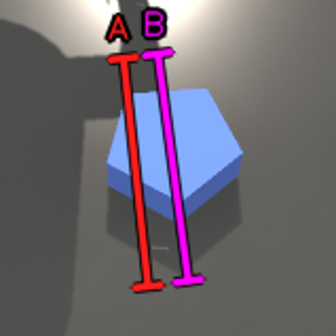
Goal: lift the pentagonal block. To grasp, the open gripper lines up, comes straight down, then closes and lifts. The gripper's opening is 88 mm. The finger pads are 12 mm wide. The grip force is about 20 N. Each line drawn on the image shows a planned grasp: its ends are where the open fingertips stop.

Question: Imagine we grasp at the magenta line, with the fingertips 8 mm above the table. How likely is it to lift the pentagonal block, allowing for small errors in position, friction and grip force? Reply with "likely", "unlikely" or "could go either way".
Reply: likely
